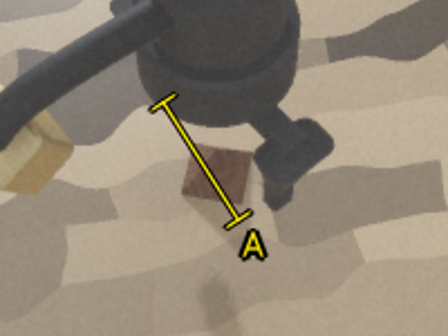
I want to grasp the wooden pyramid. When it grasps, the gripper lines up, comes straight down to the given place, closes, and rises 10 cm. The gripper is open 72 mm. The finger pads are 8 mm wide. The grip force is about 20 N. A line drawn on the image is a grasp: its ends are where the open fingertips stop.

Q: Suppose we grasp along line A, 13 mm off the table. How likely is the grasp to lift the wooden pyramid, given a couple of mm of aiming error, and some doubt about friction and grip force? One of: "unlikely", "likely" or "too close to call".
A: unlikely
